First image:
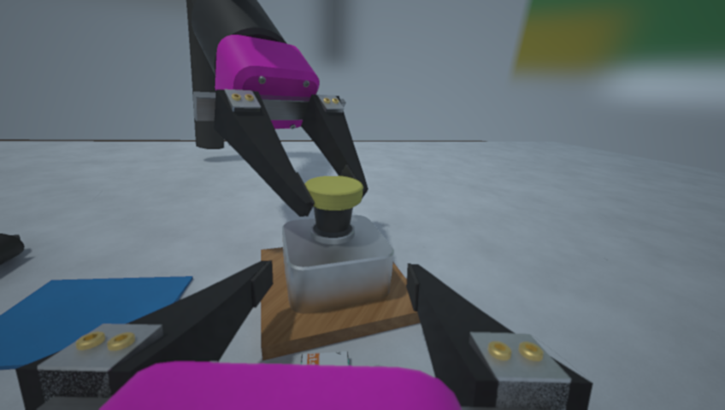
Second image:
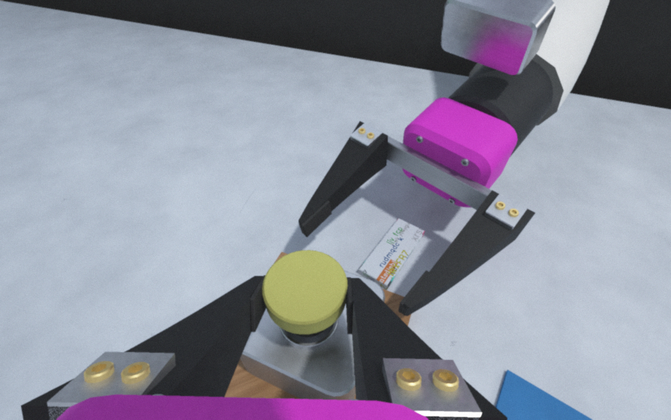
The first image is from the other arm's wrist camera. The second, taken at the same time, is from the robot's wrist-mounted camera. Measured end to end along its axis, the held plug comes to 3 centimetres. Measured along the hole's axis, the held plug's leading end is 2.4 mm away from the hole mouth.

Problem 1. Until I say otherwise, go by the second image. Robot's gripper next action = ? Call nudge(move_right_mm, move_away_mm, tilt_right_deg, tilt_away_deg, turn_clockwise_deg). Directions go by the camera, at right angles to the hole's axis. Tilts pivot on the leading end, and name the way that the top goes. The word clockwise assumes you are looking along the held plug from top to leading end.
nudge(0.0, 0.0, 0, 0, 0)
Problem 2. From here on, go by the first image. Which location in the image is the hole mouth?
[333, 227]
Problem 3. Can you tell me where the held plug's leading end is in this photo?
[333, 224]
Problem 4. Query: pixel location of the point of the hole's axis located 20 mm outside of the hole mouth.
[333, 200]
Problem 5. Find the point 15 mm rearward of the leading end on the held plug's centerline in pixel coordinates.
[333, 204]
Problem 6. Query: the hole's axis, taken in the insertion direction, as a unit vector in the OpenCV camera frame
[-0.06, 0.92, 0.38]
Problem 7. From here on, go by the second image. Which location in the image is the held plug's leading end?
[308, 314]
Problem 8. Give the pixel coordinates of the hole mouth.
[308, 316]
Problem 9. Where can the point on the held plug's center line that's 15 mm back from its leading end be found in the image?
[306, 299]
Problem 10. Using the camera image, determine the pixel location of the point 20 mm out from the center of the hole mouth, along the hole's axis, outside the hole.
[306, 296]
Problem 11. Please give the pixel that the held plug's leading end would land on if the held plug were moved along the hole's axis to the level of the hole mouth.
[308, 316]
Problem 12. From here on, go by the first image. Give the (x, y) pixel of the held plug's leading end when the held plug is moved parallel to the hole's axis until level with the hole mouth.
[333, 227]
